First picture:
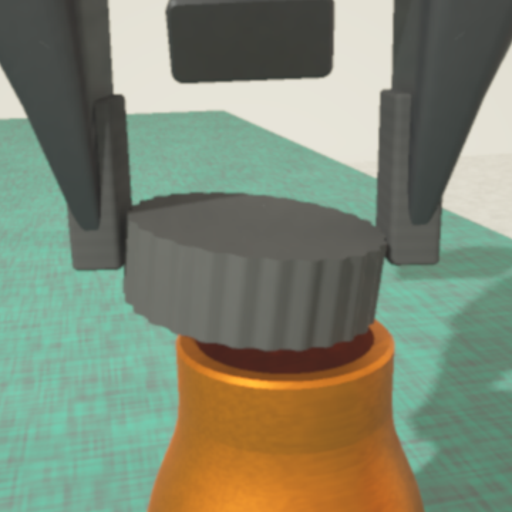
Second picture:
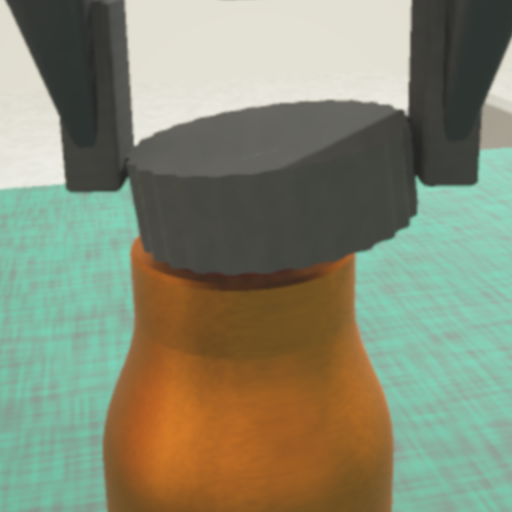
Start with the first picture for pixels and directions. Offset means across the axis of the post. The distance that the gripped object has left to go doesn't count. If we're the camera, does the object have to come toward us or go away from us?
toward us

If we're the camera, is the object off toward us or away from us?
away from us

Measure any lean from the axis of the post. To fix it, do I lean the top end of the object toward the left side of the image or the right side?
Left side

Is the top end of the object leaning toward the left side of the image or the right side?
Right side

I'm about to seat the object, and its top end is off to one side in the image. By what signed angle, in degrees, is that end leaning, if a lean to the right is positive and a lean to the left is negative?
6.7°

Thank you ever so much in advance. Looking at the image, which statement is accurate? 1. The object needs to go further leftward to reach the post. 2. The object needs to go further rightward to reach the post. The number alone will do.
2
